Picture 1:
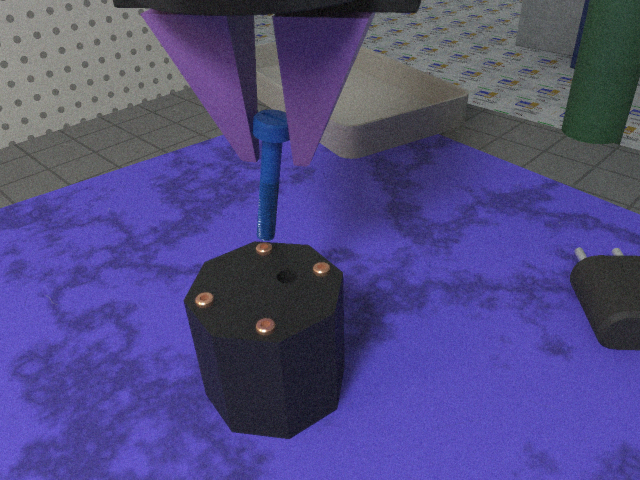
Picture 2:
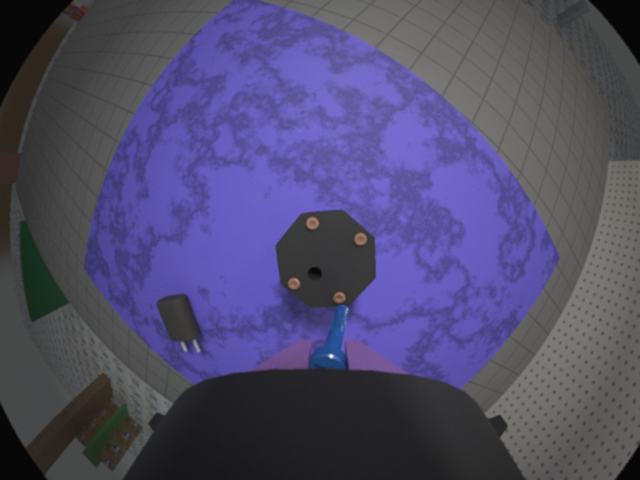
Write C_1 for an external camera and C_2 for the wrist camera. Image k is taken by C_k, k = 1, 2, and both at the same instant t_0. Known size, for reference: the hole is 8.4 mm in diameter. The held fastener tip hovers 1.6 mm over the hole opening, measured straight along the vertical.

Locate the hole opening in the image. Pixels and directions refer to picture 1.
(287, 276)
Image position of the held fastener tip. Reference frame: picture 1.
(265, 236)
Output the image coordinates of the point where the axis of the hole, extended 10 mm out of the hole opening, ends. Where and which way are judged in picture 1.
(285, 256)
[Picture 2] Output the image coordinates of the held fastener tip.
(342, 310)
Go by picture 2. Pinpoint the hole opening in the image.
(314, 273)
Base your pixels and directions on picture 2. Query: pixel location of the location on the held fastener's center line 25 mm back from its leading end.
(336, 331)
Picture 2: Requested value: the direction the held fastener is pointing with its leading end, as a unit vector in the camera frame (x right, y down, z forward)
[0.16, -0.20, 0.97]
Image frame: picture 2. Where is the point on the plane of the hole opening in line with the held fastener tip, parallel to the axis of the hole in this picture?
(342, 309)
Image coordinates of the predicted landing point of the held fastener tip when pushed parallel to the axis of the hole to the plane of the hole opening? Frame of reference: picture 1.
(266, 239)
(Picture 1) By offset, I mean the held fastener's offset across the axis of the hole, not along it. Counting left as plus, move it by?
-7.0 mm
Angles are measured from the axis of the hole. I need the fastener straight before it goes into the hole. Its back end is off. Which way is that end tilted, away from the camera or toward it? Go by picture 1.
Toward the camera.
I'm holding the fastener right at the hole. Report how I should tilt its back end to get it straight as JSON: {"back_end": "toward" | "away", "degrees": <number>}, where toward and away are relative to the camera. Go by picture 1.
{"back_end": "away", "degrees": 3}
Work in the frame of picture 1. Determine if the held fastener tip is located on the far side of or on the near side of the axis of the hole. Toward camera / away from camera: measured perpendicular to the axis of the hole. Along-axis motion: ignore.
Far side
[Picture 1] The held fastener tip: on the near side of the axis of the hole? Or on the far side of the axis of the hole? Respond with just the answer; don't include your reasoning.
Far side
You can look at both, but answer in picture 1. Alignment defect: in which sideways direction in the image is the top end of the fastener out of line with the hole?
Right
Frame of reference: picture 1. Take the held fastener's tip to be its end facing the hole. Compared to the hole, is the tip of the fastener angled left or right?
Left.
